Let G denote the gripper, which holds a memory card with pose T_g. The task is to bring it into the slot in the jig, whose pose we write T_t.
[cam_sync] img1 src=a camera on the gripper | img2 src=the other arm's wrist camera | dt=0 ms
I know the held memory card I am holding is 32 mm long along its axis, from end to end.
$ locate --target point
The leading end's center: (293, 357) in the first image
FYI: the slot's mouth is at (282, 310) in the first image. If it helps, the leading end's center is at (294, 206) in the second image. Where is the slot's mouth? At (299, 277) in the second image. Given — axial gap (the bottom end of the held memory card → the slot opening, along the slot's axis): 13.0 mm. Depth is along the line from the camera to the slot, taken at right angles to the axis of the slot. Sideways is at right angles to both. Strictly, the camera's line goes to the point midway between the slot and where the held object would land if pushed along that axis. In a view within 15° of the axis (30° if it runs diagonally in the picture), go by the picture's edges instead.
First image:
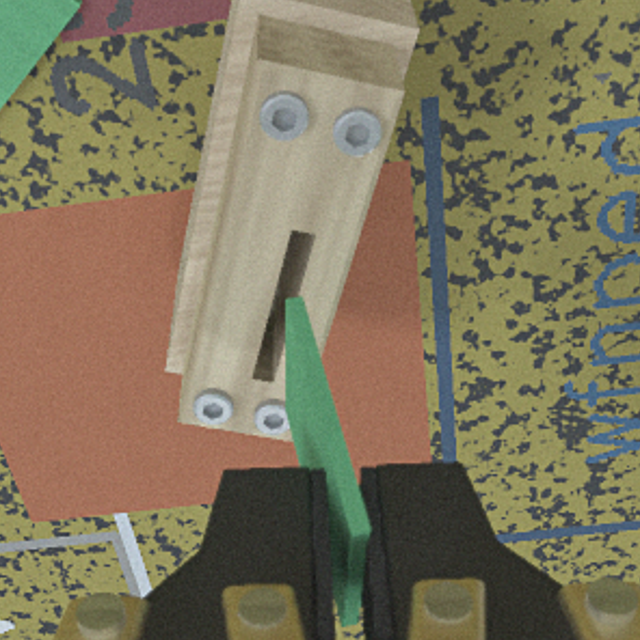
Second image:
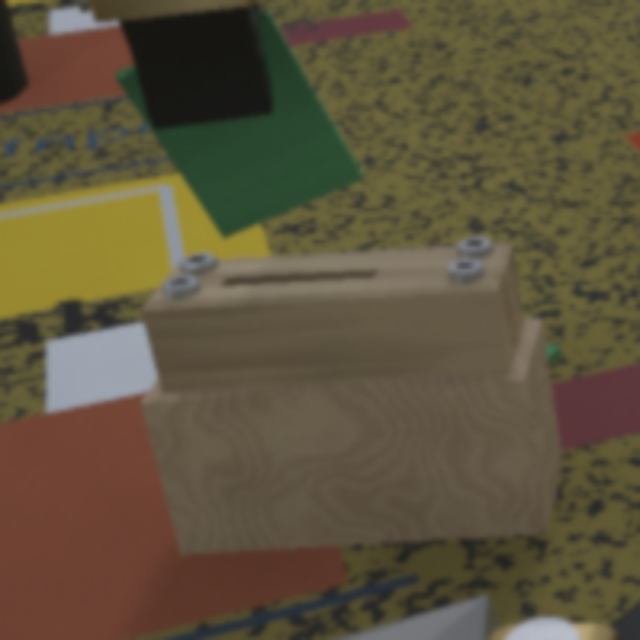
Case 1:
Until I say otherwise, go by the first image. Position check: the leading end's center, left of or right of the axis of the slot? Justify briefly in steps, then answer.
Leading end at (293, 357), slot at (282, 310)
Gap along the axis ≈ 13.0 mm
Pushed straight in, it lands at (292, 301)
Its miss has a component of 10.1 px right
Scale that way ≈ 7.31 px/mm
Offset = 10.1 / 7.31 = 1.4 mm
Final answer: right
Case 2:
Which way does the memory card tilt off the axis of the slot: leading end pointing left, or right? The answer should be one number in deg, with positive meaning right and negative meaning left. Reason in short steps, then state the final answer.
Leading end at (293, 357)
30 mm back along its center line: (351, 567)
If it were straight, that would be at (297, 527)
The difference has a component of 54.5 px right
At about 9.25 px/mm, that's 54.5 / 9.25 = 5.9 mm
Its tail end leans asin(5.9 / 30) = 11° that way, so its leading end points left
Final answer: -11
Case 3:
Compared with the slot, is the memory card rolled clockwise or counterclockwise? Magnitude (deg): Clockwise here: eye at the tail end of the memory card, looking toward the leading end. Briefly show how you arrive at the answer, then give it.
Across its leading end, its midline runs from (285, 359) to (301, 356)
Matched to the slot, that would run from (285, 357) to (301, 357)
So it's rolled about 15° counterclockwise
Final answer: counterclockwise, 15°
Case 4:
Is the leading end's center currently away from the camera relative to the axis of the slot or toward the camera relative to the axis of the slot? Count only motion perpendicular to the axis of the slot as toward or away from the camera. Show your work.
The first image: leading end at (293, 357), slot at (282, 310)
The second image: leading end at (294, 206), slot at (299, 277)
Let g be the gap along the axis, d the offset away from the first image's camera, and s the offset to the right in the first image
s ≈ 1.4 mm
In the first image it looks 6.0 mm out along the axis: 0.56 g + 0.83 d - 0.01 s = 6.0
In the second image it looks 11.4 mm out along the axis: 0.92 g + 0.03 d - 0.38 s = 11.4
Solving: g = 13.0 mm, d = -1.5 mm
Final answer: toward
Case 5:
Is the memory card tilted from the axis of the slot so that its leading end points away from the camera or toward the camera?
toward
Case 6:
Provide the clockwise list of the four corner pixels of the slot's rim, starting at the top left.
(291, 229), (315, 234), (273, 382), (251, 379)
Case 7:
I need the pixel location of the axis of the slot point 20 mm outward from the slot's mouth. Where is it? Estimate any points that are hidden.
(283, 401)
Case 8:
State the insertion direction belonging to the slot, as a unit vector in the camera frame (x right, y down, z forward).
[-0.01, -0.63, 0.77]
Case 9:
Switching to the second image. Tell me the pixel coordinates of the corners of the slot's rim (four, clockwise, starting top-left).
(225, 278), (378, 269), (374, 277), (220, 286)
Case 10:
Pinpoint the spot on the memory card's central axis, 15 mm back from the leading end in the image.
(248, 133)
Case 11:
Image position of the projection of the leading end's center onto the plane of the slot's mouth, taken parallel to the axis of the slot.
(309, 279)
